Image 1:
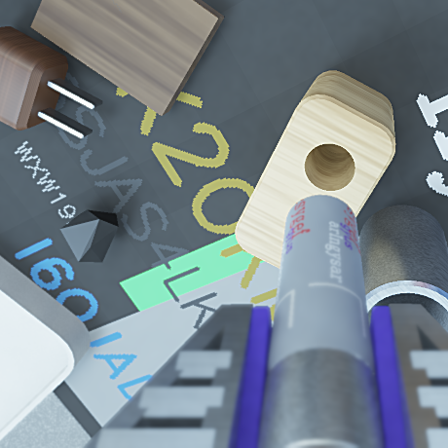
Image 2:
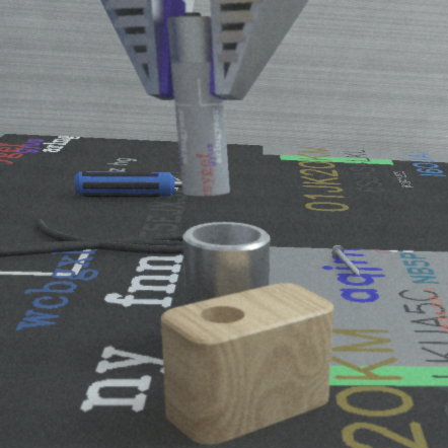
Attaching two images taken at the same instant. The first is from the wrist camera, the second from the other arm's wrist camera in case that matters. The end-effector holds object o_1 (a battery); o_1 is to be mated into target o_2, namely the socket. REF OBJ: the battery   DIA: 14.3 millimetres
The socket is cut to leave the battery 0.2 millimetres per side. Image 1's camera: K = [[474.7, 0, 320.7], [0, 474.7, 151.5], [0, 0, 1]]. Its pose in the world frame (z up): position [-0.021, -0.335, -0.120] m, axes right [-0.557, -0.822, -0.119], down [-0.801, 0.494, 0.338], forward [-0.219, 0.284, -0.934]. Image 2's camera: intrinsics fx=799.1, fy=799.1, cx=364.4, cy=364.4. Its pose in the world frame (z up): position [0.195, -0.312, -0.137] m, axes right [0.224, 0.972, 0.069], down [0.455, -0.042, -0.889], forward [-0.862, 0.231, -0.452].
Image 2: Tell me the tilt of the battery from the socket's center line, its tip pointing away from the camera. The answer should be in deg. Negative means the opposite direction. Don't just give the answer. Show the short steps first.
If it were straight, the battery would be seen about 75° from end-on
It's seen about 82° from end-on
Its back end leans 82 - 75 = 7° away from the camera, so its tip points toward the camera
Answer: -7
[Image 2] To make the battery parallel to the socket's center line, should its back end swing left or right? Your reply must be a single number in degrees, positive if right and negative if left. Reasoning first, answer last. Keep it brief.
Tip at (206, 193)
50 mm back along its center line: (192, 17)
If it were straight, that would be at (202, 18)
The difference has a component of 10.5 px left
At about 3.6 px/mm, that's 10.5 / 3.6 = 2.9 mm
Its back end leans asin(2.9 / 50) = 3° that way, so its tip points right
Answer: 3
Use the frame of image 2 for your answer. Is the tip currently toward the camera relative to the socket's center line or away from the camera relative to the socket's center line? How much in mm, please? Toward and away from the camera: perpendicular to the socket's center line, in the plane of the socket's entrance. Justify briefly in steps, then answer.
Image 2: tip at (206, 193), socket at (222, 314)
Image 1: tip at (321, 224), socket at (329, 167)
Let g be the gap along the axis, d the offset away from image 2's camera, and s the offset to the right in image 2
s ≈ -4.5 mm
In image 2 it looks 37.4 mm out along the axis: 0.92 g + 0.4 d = 37.4
In image 1 it looks 1.4 mm across the axis (right is positive): 0.71 d - 0.71 s = 1.4
Solving: g = 41.8 mm, d = -2.5 mm
Answer: 2.5 mm toward
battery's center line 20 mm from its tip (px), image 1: (321, 292)
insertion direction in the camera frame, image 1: [0.12, -0.34, 0.93]
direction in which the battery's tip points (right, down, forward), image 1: [0.00, -0.42, 0.91]
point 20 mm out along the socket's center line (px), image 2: (222, 258)
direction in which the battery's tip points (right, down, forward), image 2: [0.01, 0.94, 0.34]
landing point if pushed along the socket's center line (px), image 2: (209, 317)
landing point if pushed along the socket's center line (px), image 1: (338, 153)
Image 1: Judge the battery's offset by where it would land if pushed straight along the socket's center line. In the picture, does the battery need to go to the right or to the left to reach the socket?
It needs to go to the left.
